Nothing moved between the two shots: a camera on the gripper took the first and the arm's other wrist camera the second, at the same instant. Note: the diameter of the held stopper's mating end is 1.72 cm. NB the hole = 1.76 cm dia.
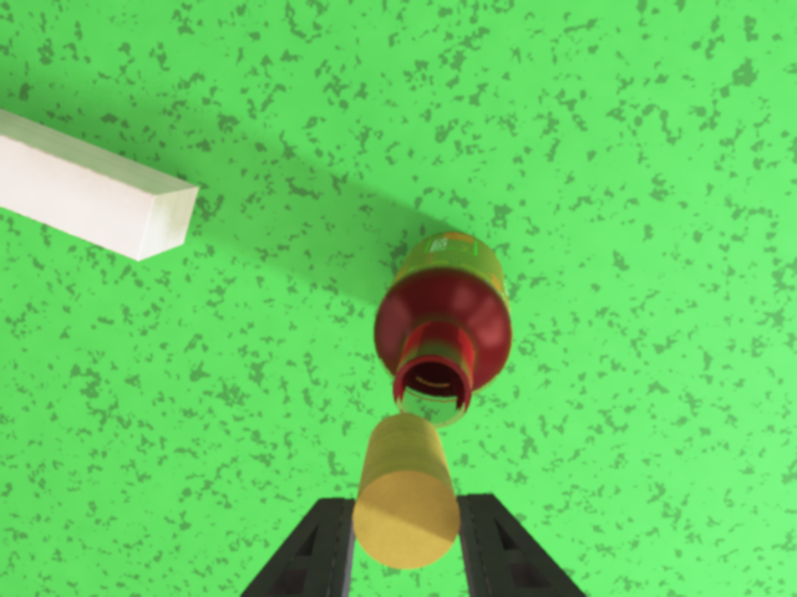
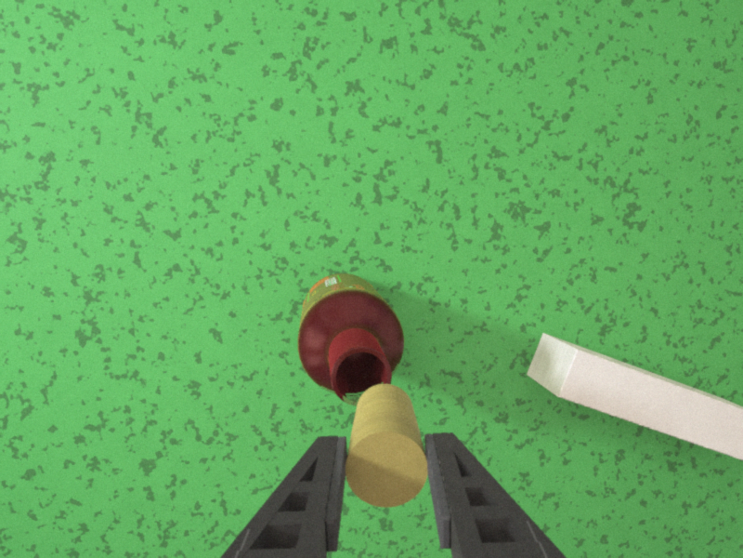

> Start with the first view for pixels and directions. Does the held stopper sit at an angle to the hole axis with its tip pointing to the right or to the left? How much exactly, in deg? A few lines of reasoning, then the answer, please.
Tip at (404, 447)
30 mm back along its center line: (406, 519)
If it were straight, that would be at (385, 529)
The difference has a component of 18.9 px to the right
At about 5.88 px/mm, that's 18.9 / 5.88 = 3.2 mm
Its tail end leans asin(3.2 / 30) = 6° that way, so its tip points to the left
=> Left, 6 deg
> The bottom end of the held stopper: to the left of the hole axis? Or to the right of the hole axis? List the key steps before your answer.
Tip at (404, 447), hole at (431, 392)
Gap along the axis ≈ 31.2 mm
Pushed straight in, it lands at (417, 391)
Its miss has a component of 14.1 px to the left
Scale that way ≈ 3.84 px/mm
Offset = 14.1 / 3.84 = 3.7 mm
=> Left
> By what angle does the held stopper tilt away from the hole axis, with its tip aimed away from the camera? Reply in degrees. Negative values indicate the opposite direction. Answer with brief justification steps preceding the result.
If it were straight, the held stopper would be seen about 28° from end-on
It's seen about 23° from end-on
Its tail end leans 28 - 23 = 5° nearer to the camera, so its tip points further from the camera
=> 5
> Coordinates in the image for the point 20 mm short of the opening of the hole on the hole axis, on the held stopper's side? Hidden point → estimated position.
(425, 426)
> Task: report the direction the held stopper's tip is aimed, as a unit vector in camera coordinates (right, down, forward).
[0.00, -0.18, 0.98]
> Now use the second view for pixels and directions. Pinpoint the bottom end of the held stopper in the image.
(384, 410)
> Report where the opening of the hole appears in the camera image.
(361, 377)
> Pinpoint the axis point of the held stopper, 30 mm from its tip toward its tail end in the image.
(386, 469)
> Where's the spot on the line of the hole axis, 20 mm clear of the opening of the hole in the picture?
(367, 397)
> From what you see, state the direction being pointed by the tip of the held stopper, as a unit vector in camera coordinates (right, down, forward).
[0.00, -0.18, 0.98]
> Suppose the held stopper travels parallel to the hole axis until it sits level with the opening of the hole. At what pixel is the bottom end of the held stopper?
(372, 377)
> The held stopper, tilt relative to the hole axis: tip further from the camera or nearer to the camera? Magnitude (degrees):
Nearer, 2 deg
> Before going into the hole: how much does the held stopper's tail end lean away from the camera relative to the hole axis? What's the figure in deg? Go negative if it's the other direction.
2
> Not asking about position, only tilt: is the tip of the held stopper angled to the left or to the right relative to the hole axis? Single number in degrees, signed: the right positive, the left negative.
8
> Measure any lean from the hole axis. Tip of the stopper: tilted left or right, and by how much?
Right by 8°
